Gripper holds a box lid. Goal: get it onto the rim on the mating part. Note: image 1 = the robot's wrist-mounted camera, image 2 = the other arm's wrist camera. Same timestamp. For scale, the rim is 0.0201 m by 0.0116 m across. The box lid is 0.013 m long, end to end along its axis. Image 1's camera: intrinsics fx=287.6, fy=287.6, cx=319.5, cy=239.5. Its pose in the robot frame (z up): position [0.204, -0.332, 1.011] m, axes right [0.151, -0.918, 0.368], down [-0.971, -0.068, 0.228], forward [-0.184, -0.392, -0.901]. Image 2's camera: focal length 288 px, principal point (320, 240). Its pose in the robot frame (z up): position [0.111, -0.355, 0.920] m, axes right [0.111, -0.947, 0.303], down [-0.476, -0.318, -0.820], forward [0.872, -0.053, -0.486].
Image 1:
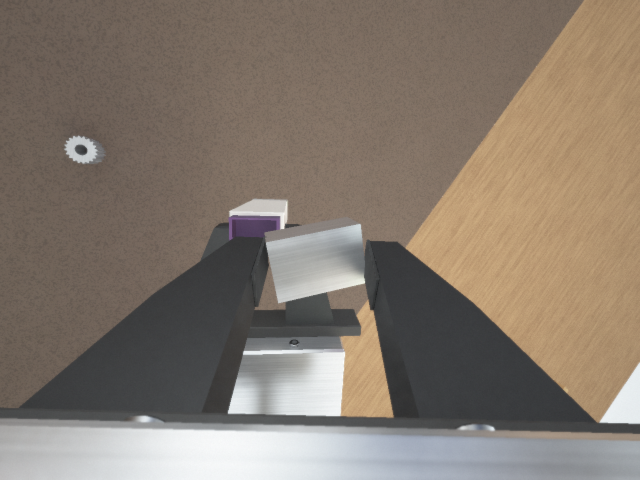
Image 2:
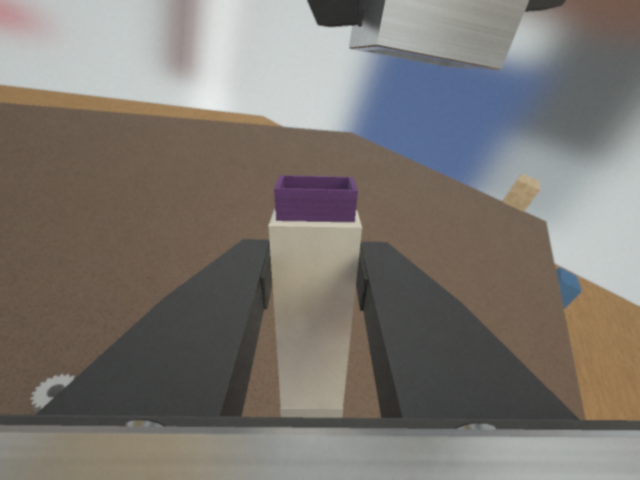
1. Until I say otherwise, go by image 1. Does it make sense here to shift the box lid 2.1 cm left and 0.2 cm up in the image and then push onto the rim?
No. Tilt the box lid's back end 6.6° left and 2.1° up in the image, pivoting on its leading end. Twist it 11.0° clockwise, as seen from its back end. Then make that move, and guide it straight on.
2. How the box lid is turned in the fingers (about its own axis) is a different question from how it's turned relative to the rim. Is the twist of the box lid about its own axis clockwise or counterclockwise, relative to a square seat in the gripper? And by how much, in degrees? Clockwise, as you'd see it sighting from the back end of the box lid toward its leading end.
10.6° counterclockwise
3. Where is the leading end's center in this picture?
(310, 251)
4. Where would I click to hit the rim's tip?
(254, 232)
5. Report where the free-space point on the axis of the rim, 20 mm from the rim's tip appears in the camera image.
(247, 242)
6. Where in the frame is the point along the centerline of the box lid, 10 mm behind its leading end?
(317, 260)
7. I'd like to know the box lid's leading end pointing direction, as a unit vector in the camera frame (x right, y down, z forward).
[-0.21, -0.23, 0.95]
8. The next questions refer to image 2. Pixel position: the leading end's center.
(419, 59)
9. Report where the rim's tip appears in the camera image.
(316, 182)
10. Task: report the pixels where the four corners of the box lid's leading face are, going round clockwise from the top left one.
(348, 49), (376, 46), (501, 70), (449, 67)
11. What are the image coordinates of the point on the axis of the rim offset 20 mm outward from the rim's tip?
(318, 95)
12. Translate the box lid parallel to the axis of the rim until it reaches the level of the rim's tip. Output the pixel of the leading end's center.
(398, 185)
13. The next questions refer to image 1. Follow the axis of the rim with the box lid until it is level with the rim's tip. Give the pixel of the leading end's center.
(306, 235)
